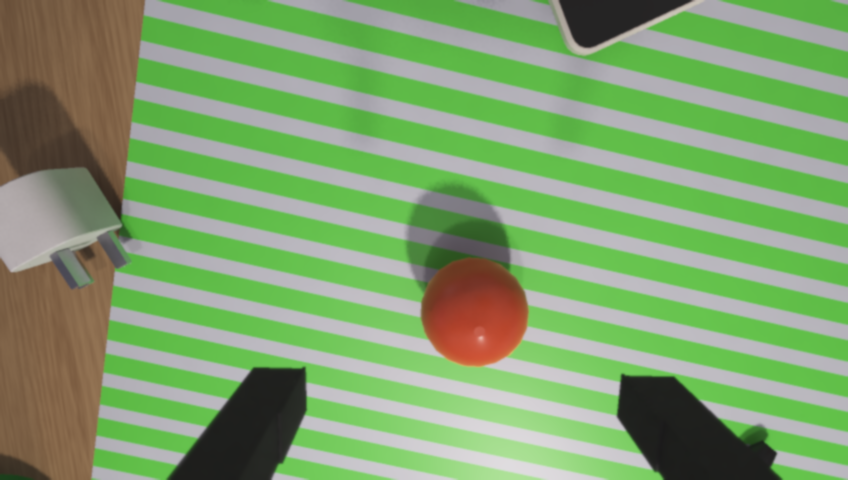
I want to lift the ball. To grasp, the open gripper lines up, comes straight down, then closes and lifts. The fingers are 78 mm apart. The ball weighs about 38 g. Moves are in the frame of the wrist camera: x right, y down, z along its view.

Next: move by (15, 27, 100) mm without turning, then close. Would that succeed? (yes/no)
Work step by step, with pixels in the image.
Open fingertips: (392, 382) and (565, 386)
Their height above the table: 35 mm
Way in: clear.
Between the pads: nothing. They close 3 mm to the side of it.
Answer: no
